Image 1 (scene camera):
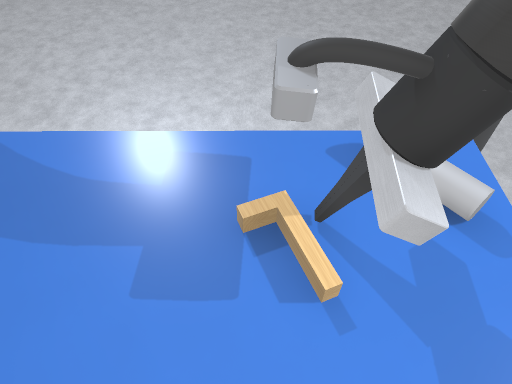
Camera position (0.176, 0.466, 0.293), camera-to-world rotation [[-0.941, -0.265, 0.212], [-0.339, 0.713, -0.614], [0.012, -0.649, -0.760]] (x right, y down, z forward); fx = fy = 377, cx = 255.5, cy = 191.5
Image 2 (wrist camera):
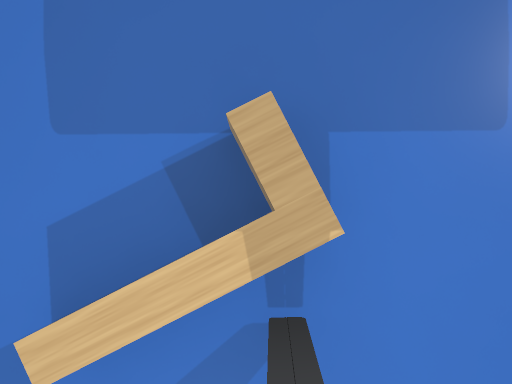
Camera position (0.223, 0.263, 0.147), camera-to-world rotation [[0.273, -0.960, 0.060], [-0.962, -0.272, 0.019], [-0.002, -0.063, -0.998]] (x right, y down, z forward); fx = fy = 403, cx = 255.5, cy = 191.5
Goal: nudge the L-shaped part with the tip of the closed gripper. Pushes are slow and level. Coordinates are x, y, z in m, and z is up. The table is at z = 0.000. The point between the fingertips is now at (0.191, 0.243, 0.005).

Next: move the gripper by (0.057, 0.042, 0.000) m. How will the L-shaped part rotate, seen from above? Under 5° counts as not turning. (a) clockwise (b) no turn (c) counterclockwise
c
